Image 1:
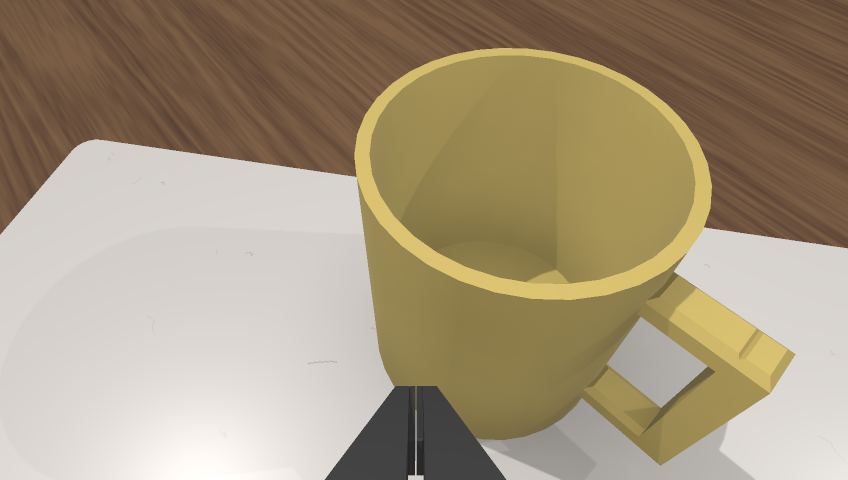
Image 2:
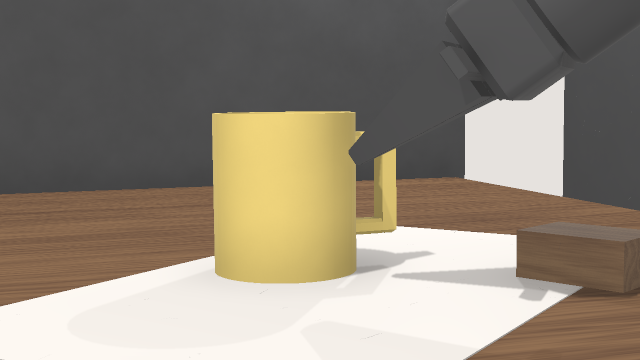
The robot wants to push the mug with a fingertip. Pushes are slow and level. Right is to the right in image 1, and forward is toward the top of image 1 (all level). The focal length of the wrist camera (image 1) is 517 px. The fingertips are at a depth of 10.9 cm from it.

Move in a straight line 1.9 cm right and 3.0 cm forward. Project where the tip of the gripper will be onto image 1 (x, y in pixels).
[493, 282]

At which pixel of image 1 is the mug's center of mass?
[514, 282]

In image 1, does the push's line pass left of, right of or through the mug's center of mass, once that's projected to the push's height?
Through it

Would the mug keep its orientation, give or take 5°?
Yes

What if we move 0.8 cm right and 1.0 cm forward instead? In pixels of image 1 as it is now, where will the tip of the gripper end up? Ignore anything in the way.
[453, 357]

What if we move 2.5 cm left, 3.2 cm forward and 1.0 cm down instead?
[322, 293]

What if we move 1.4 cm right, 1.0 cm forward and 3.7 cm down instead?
[466, 414]

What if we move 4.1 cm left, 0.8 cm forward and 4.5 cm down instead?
[272, 429]
